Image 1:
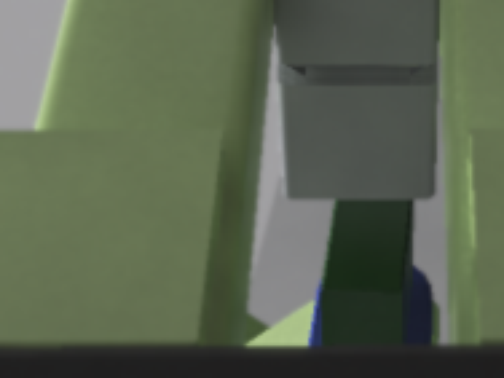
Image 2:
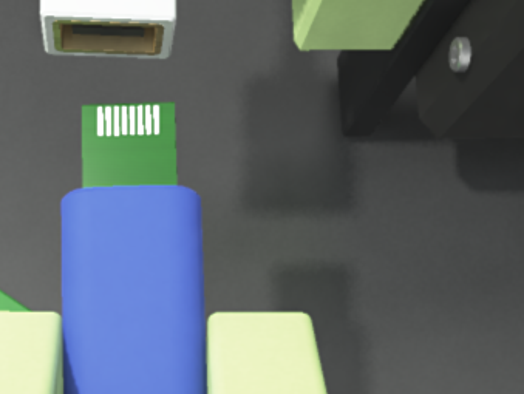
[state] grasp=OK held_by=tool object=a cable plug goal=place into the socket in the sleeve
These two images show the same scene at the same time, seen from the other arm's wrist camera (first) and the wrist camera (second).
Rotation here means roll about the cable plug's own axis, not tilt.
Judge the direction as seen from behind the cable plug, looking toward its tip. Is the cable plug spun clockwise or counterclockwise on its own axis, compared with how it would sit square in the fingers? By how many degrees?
Counterclockwise, 1.9°
